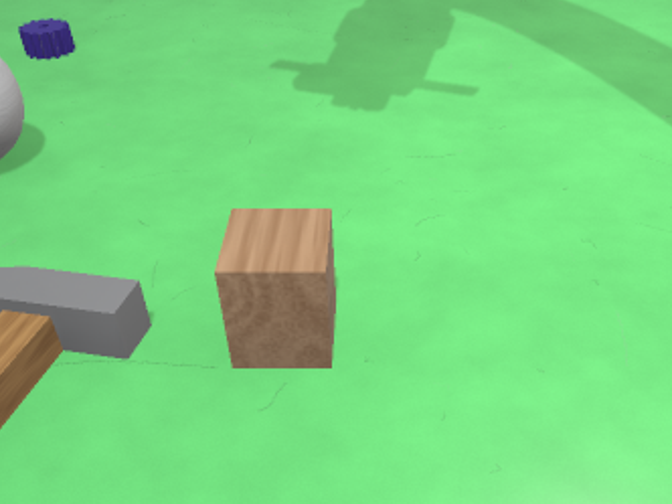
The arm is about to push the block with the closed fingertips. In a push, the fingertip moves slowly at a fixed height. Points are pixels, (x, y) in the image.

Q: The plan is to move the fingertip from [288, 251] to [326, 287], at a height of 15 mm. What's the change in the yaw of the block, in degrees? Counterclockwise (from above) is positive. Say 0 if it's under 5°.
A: -31
